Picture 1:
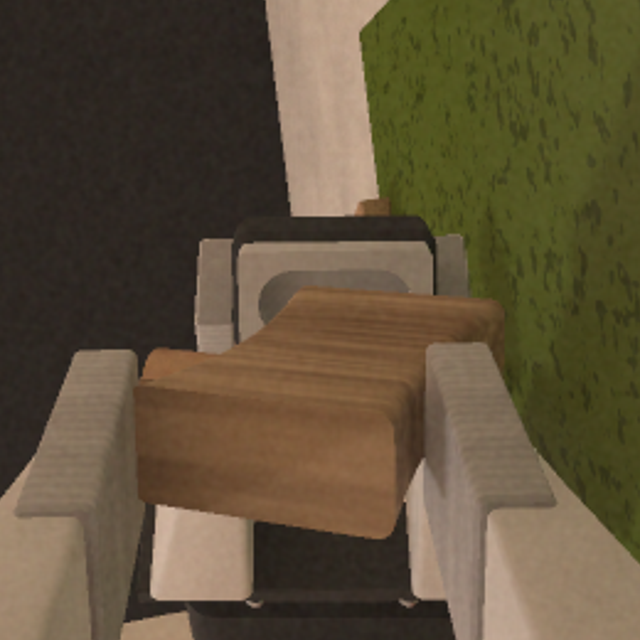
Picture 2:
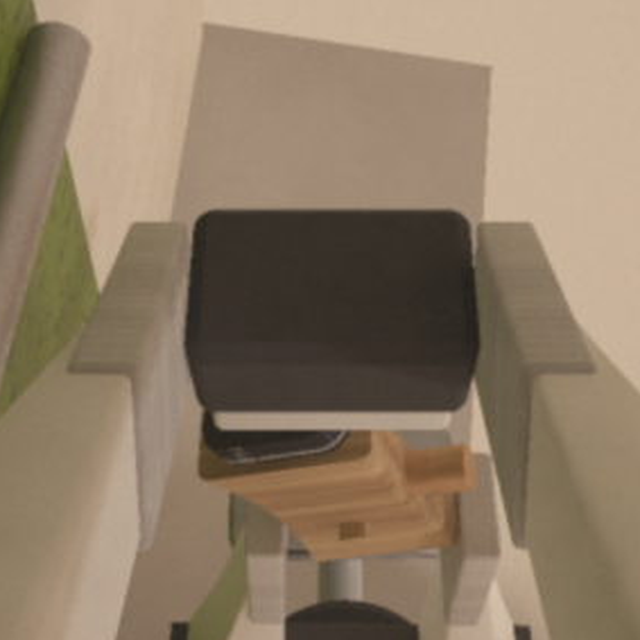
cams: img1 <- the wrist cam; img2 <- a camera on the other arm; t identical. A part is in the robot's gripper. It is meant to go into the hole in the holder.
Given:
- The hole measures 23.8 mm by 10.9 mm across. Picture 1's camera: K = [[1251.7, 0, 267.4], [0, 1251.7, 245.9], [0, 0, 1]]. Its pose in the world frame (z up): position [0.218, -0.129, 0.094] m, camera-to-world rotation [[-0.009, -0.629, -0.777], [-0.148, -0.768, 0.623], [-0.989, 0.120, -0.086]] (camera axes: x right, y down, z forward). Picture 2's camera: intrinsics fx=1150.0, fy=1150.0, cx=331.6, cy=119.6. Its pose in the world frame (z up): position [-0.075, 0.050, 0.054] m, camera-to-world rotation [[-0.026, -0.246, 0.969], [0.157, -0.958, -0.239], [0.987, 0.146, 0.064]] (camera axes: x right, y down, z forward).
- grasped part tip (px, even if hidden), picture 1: (410, 326)
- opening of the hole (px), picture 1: (335, 304)
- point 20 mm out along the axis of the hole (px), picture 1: (338, 338)
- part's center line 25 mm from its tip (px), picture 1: (349, 380)
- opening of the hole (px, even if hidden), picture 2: (332, 366)
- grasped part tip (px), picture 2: (265, 414)
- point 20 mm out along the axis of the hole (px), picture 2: (332, 422)
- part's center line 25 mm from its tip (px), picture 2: (328, 469)
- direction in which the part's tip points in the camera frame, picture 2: [-0.37, -0.55, -0.75]
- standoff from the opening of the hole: 22 mm
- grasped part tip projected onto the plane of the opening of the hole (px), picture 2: (258, 350)
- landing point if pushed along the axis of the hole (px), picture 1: (398, 289)
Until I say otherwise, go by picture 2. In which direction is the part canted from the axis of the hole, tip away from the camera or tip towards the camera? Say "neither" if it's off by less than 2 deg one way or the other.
away
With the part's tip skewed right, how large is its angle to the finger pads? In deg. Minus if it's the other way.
-23
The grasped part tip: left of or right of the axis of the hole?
left
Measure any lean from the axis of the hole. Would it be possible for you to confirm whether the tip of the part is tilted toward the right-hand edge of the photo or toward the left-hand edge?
It is tilted toward the left-hand edge.
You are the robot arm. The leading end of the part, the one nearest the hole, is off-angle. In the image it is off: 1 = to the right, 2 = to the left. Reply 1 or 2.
2
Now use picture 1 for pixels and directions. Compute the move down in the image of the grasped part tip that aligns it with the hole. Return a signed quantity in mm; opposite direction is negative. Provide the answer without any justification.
2
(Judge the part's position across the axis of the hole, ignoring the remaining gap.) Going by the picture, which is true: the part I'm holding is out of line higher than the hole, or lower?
higher
